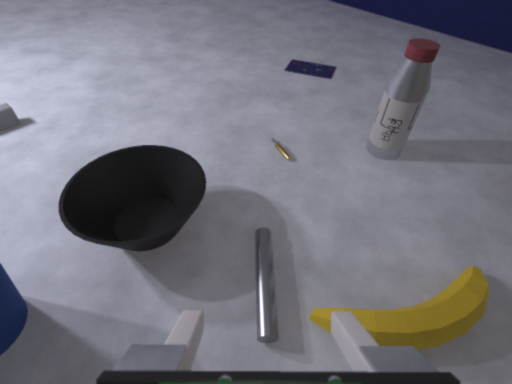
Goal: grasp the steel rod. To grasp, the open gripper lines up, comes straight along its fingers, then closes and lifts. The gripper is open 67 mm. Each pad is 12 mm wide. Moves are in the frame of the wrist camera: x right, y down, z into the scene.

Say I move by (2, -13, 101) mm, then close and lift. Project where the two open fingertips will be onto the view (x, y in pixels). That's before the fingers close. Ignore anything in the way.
(226, 256) and (304, 257)

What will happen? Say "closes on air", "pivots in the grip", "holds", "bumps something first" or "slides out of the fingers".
slides out of the fingers
